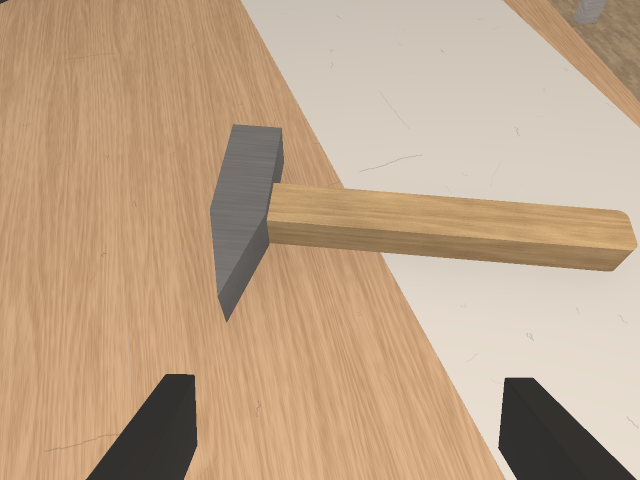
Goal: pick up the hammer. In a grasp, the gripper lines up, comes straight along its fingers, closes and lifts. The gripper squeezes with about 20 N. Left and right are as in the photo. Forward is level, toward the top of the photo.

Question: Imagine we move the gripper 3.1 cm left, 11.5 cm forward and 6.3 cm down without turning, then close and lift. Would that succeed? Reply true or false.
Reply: false

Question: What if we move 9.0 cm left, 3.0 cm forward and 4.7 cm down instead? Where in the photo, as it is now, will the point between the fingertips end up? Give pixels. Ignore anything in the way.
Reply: (109, 366)

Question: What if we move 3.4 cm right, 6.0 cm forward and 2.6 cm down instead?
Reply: (426, 274)
